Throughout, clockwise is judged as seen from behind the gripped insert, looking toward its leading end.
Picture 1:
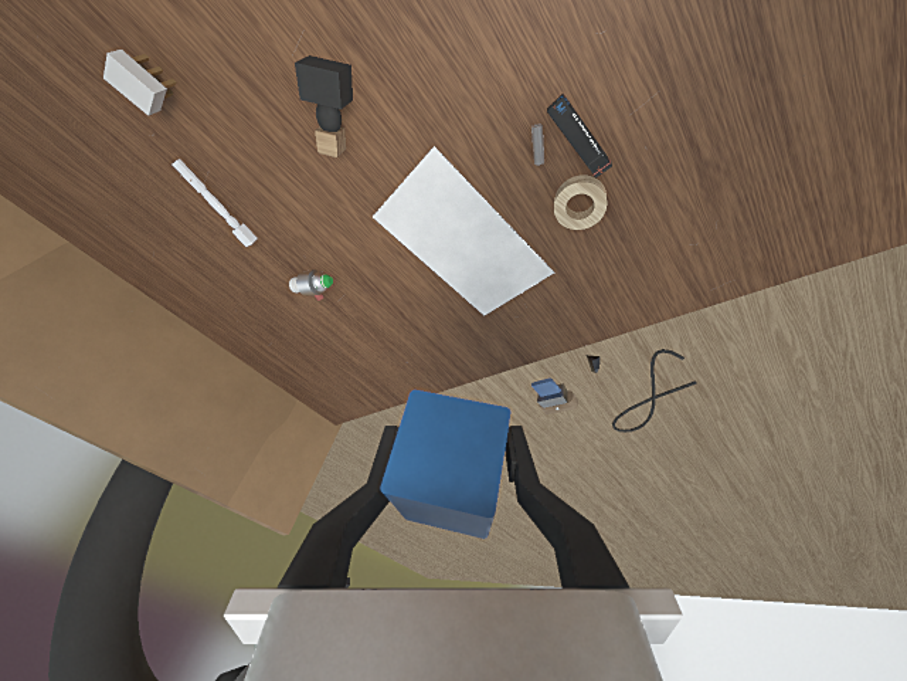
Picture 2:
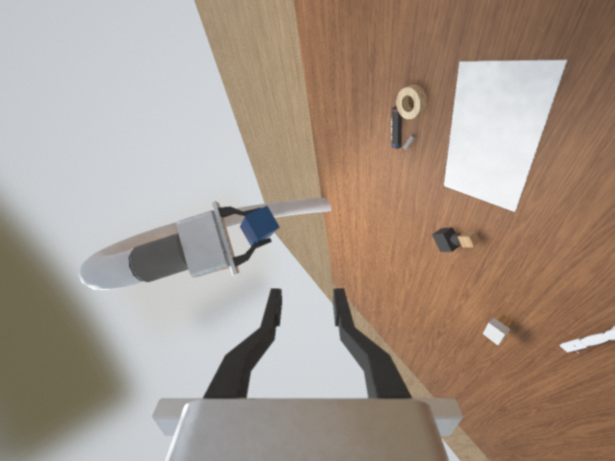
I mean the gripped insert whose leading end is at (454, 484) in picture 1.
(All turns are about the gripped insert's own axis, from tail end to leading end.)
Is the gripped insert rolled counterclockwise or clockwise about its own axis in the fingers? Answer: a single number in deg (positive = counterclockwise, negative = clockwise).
-12.7
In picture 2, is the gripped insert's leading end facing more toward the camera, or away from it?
Toward
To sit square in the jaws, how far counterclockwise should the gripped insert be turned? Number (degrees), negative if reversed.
12.7
